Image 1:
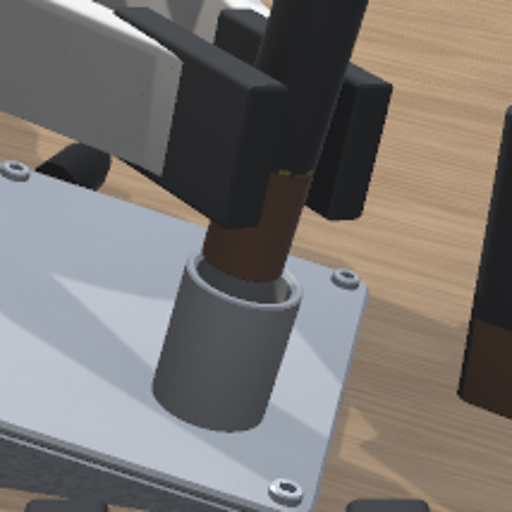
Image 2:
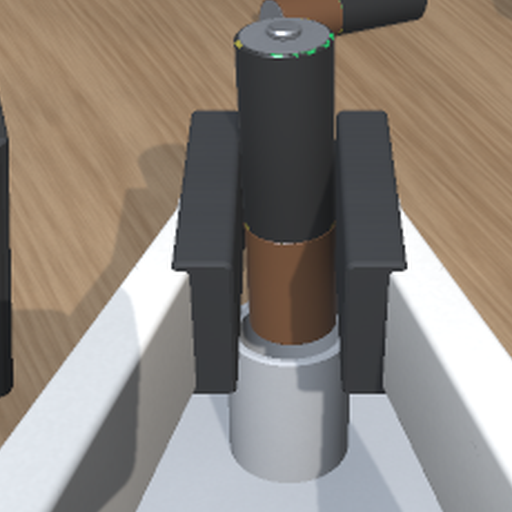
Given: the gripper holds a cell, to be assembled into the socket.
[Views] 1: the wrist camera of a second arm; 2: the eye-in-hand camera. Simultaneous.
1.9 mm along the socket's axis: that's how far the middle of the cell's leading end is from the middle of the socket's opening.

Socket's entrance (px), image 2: (289, 325)
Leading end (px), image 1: (241, 263)
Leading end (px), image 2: (293, 320)

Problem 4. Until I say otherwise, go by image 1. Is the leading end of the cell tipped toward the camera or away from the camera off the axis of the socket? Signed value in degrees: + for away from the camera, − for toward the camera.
-2

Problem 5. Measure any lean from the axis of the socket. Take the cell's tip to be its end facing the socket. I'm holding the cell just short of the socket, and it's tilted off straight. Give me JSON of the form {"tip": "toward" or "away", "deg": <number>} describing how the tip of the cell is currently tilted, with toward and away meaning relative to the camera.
{"tip": "toward", "deg": 2}
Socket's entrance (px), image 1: (245, 276)
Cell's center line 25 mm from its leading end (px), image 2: (289, 187)
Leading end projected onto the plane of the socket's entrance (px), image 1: (238, 273)
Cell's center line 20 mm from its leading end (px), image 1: (274, 153)
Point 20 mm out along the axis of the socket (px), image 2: (289, 221)
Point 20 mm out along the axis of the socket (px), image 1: (277, 168)
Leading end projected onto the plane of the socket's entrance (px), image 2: (293, 329)
